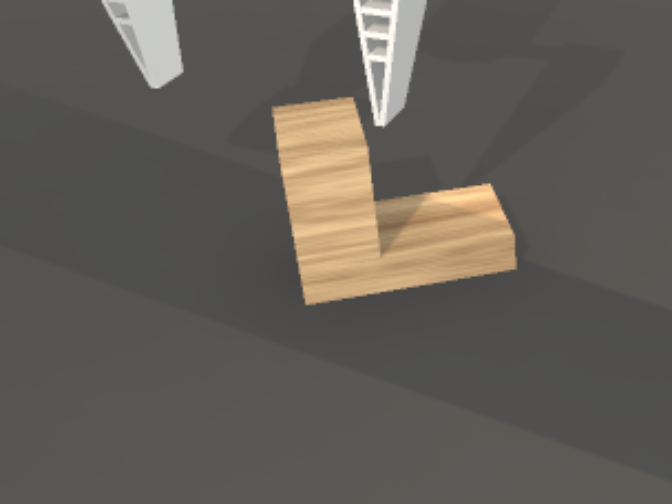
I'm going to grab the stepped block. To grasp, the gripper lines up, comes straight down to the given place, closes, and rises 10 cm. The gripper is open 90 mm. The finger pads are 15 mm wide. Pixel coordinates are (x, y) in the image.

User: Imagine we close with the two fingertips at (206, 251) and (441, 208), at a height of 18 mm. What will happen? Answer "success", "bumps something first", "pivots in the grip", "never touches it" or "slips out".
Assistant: success
